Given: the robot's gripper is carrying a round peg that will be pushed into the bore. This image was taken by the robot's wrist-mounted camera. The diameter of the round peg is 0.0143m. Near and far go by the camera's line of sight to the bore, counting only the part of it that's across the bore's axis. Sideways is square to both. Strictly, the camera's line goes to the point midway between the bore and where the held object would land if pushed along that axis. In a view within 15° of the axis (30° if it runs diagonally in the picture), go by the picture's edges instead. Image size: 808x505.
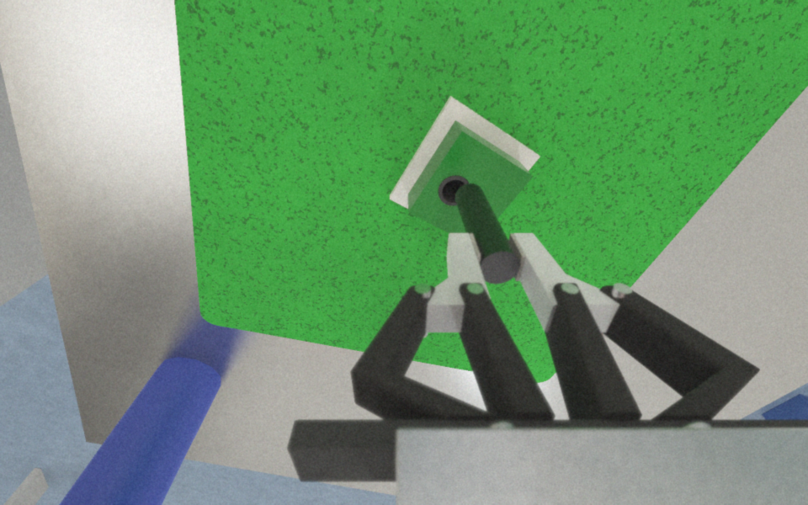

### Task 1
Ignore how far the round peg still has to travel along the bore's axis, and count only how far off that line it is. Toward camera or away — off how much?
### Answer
7.9 mm toward the camera.
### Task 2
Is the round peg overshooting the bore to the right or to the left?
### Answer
right
